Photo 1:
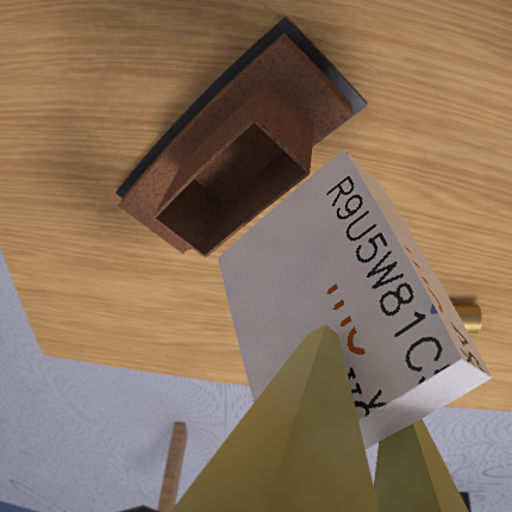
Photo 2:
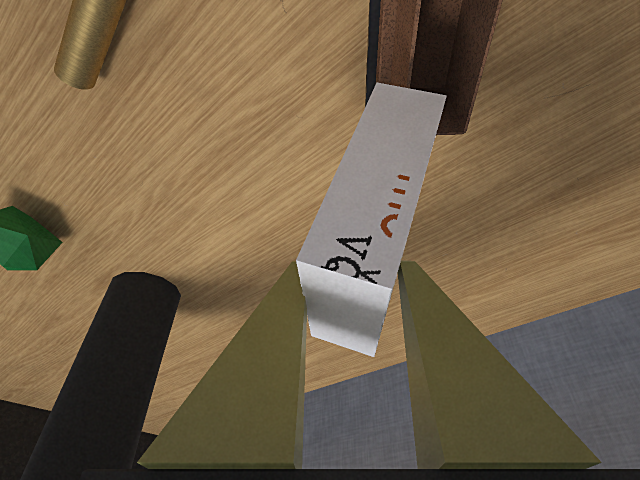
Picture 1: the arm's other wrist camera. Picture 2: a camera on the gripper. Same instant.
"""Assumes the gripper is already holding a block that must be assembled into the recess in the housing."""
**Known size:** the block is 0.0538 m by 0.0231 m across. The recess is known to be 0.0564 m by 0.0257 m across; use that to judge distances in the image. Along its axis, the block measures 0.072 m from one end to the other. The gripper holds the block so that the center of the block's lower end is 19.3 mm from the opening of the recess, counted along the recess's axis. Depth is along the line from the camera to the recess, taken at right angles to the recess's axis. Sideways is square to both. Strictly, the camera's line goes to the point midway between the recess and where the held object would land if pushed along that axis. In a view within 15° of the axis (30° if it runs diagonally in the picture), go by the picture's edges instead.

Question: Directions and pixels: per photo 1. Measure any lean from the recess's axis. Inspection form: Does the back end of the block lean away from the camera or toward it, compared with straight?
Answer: The back end leans 4° away from the camera.

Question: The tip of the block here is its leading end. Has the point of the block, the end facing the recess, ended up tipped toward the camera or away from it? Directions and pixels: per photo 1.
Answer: Toward the camera

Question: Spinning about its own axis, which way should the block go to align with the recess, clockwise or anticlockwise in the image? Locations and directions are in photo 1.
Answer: It should go anticlockwise.

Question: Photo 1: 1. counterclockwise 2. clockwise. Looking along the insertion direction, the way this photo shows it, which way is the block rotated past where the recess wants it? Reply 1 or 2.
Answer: 2

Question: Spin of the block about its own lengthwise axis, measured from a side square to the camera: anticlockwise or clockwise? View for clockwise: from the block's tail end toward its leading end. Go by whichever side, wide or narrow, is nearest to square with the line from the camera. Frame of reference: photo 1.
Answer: anticlockwise

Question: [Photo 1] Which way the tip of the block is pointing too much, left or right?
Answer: It points too much to the left.

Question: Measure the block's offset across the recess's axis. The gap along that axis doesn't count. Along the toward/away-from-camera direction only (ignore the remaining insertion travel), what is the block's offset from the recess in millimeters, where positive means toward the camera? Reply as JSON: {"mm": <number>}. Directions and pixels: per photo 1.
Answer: {"mm": 9.1}

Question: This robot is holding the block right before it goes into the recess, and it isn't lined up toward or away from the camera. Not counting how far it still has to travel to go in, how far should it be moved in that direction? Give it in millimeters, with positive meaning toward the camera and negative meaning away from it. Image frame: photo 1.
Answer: -9.1 mm
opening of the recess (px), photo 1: (225, 195)
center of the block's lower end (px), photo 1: (299, 221)
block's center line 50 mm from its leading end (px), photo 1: (352, 351)
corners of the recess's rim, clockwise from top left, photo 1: (155, 218), (254, 122), (307, 172), (204, 255)
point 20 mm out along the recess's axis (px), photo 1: (214, 227)
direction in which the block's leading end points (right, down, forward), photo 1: [-0.32, -0.81, 0.50]
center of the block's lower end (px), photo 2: (400, 149)
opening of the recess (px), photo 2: (446, 67)
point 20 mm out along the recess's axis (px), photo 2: (458, 94)
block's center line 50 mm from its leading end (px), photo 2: (363, 256)
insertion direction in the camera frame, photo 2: [0.00, -0.74, 0.67]
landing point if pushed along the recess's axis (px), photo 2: (394, 121)
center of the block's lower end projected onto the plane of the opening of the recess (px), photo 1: (302, 190)

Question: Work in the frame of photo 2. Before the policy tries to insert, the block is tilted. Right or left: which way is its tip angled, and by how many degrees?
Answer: Right, 21 degrees

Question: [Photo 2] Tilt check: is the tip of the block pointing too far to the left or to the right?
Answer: right
